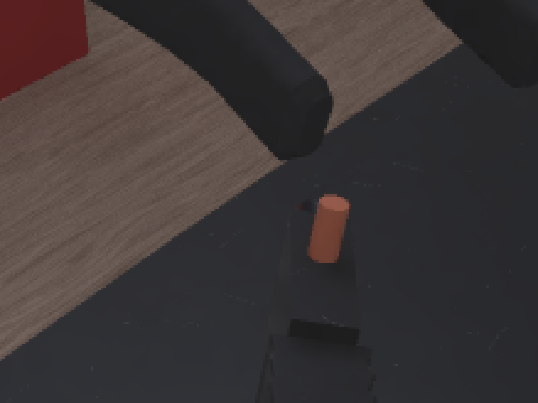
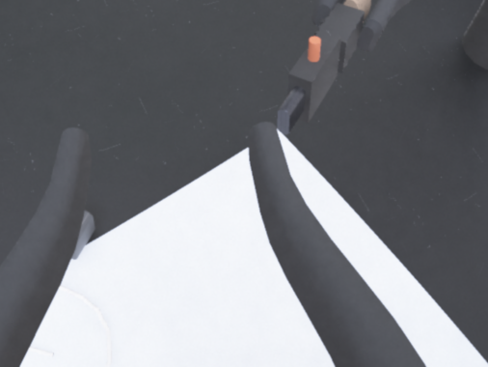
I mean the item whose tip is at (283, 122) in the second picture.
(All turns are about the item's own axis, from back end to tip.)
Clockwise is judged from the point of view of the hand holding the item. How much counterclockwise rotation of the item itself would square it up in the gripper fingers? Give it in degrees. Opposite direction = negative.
12
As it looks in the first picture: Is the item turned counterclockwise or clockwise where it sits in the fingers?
Clockwise
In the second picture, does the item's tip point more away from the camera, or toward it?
Toward
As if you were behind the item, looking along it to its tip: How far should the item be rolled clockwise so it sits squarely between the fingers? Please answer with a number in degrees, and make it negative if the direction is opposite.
-12
